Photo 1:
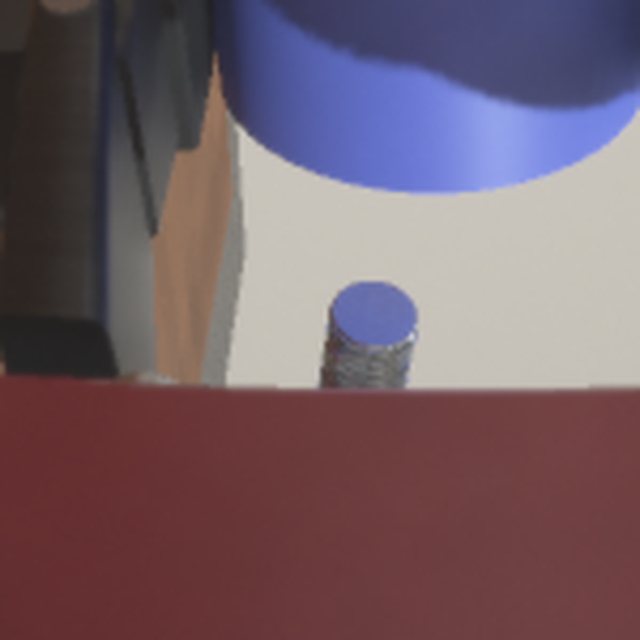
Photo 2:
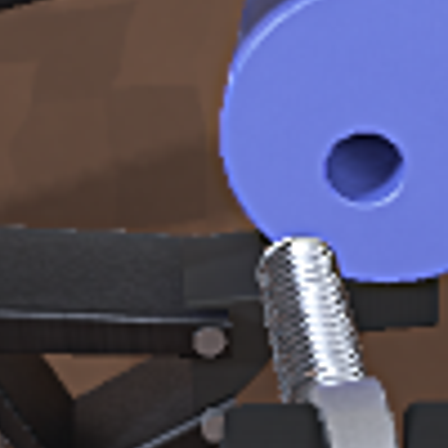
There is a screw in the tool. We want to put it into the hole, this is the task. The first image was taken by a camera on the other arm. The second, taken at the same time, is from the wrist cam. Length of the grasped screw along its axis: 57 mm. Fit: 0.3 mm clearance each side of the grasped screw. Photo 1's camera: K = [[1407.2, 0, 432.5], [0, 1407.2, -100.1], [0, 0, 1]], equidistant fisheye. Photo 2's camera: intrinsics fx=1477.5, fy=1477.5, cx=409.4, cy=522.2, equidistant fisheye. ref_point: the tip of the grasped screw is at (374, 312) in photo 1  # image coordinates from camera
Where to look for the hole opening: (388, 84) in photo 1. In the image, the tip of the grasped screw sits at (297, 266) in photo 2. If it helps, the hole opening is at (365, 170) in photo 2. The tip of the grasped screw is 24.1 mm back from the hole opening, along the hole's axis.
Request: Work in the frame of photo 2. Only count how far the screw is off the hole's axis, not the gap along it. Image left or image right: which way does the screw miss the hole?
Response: Image left
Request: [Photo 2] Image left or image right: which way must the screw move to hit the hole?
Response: Image right
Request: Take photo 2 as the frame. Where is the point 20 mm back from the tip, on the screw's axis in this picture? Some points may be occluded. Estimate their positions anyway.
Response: (321, 371)
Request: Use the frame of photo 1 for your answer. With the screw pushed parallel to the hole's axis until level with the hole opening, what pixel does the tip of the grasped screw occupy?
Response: (369, 130)
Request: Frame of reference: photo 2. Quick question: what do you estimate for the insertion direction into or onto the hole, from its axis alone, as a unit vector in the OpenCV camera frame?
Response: [-0.04, -0.62, 0.79]
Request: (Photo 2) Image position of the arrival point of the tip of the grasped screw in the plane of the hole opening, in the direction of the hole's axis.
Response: (302, 182)
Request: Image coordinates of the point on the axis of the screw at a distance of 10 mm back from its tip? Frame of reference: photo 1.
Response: (365, 367)
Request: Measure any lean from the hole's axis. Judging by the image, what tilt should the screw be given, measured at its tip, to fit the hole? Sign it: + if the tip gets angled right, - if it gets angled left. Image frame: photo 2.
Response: 9°
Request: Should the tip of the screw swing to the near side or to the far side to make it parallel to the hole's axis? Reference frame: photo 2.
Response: Far side
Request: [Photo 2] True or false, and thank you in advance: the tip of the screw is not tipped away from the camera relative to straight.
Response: True
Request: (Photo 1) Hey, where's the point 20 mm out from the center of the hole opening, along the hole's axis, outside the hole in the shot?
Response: (391, 234)
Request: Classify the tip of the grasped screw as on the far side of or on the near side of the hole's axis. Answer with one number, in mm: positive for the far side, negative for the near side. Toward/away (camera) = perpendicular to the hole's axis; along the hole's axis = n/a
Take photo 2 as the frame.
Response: 2.0
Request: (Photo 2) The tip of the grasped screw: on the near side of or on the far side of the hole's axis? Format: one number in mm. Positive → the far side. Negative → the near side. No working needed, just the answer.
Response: 2.0
